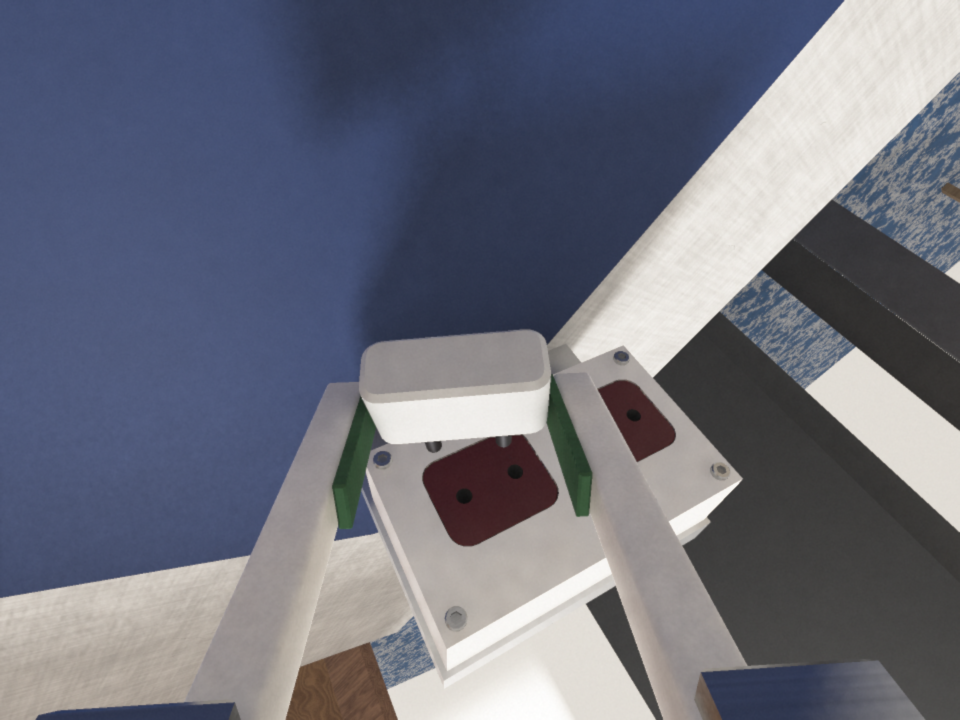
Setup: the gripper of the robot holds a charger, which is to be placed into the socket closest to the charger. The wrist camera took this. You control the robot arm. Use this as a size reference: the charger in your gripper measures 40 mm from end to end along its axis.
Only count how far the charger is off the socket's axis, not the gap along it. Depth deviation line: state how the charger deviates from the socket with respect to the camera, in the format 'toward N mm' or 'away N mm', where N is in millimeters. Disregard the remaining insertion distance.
toward 4.5 mm
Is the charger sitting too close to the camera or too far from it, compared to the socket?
Too close
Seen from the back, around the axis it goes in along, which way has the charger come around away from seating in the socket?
Clockwise
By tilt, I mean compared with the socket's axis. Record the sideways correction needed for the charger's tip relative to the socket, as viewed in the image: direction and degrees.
Left, 6°
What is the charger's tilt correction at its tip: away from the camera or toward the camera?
The tip needs 5° toward the camera.
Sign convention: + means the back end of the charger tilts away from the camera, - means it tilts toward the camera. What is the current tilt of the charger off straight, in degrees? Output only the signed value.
-5
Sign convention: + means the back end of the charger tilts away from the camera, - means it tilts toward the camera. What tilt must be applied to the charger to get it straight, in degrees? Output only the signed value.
+5
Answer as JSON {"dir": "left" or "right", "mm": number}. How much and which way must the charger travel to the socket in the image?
{"dir": "right", "mm": 7.5}
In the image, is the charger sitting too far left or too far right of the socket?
Left
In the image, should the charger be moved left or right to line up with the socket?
Right
